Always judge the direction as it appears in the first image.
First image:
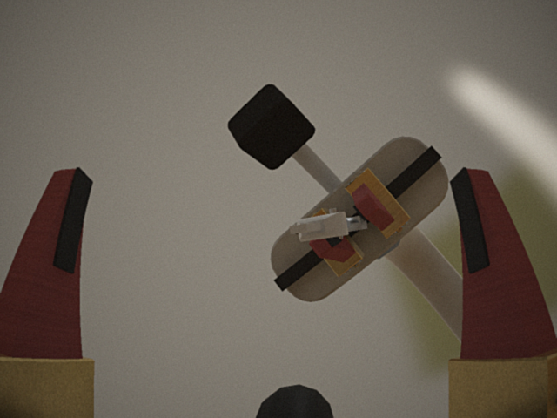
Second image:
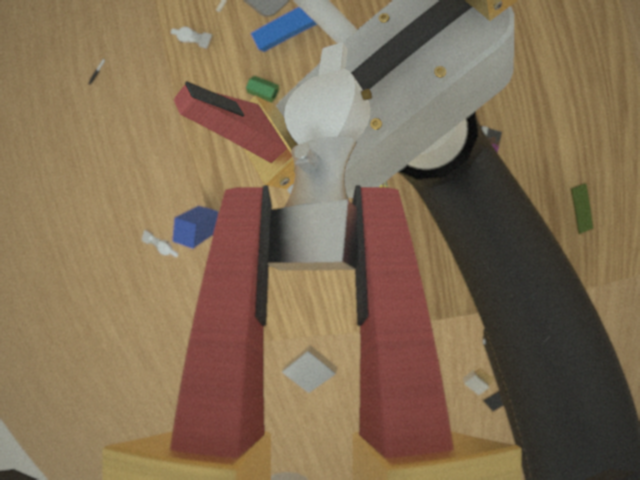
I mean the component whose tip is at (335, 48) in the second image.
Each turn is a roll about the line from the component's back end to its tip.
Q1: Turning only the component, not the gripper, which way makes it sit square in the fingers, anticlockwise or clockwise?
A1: Anticlockwise
